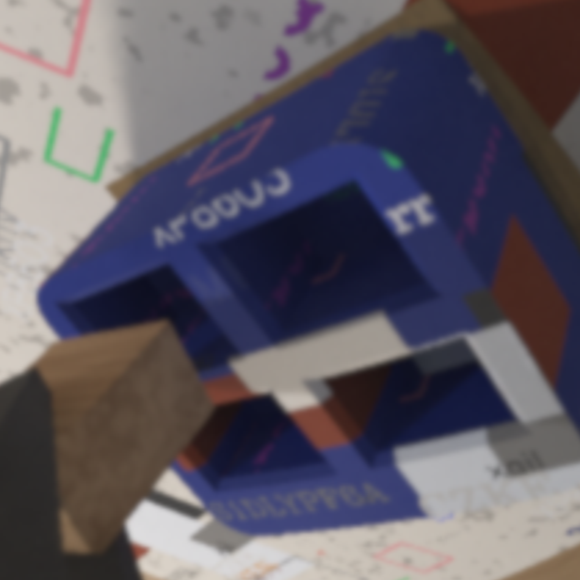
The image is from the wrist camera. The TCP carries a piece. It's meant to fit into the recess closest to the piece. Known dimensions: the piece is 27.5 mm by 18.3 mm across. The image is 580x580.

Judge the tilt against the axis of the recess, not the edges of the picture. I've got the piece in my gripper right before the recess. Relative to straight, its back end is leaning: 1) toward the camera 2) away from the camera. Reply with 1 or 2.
1

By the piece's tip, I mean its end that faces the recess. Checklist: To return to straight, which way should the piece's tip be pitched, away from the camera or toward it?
The tip should be pitched 5.5° toward the camera.

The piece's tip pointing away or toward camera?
away

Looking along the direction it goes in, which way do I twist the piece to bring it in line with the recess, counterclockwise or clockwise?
Twist it 8.4° counterclockwise.

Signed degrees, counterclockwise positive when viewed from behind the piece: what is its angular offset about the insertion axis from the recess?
-8.4

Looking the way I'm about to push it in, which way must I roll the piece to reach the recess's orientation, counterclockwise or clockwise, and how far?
Counterclockwise, 8.4°.

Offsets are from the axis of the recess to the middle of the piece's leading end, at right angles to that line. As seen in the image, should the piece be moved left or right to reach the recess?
Left

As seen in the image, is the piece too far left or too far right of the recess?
Too far right

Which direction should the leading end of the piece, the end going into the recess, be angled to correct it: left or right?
left

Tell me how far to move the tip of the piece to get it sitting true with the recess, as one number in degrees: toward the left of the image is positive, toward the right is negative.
3.1°
